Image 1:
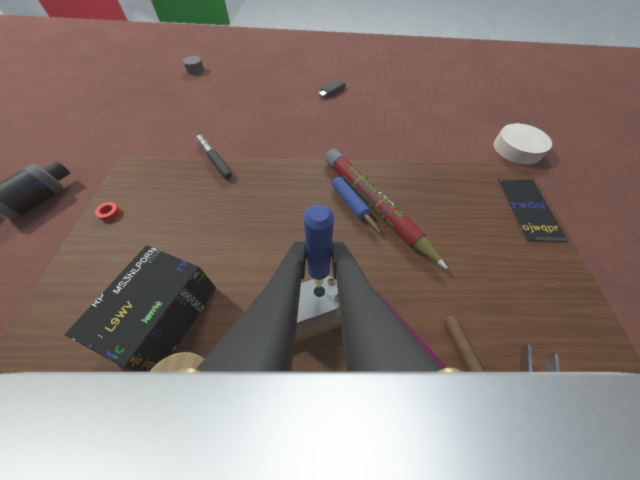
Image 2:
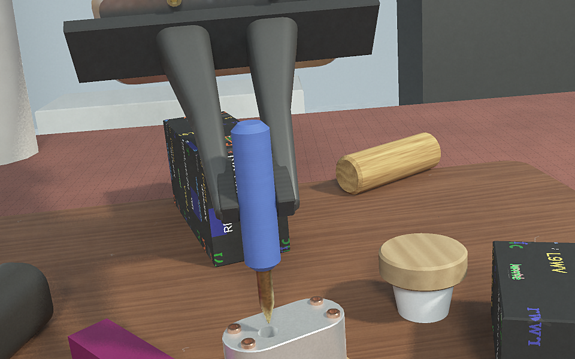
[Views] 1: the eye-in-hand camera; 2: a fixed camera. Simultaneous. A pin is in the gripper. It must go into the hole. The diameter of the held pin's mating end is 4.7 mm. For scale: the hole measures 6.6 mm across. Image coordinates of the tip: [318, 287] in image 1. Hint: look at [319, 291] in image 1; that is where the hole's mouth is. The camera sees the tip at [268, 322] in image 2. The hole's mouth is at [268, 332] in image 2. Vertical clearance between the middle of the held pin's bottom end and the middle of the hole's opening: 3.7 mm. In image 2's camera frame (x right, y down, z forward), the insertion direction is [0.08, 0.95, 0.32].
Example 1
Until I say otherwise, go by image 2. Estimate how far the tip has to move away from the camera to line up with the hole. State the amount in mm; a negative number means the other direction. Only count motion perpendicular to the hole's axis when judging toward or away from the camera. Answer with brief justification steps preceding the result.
Image 2: tip at [268, 322], hole at [268, 332]
Image 1: tip at [318, 287], hole at [319, 291]
Let g be the gap along the axis, d the offset away from image 2's camera, and s the offset to the right in image 2
s ≈ 0.3 mm
In image 2 it looks 2.8 mm out along the axis: 0.86 g + 0.51 d = 2.8
In image 1 it looks 2.1 mm out along the axis: 0.39 g - 0.92 d + 0.07 s = 2.1
Solving: g = 3.7 mm, d = -0.7 mm
So: +0.7
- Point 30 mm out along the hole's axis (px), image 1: [319, 265]
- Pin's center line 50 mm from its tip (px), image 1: [318, 235]
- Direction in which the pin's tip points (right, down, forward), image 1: [0.00, 0.54, 0.84]
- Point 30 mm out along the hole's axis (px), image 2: [259, 243]
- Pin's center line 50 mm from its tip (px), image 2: [253, 168]
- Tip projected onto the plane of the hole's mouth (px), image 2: [269, 333]
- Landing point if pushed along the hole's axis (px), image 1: [318, 290]
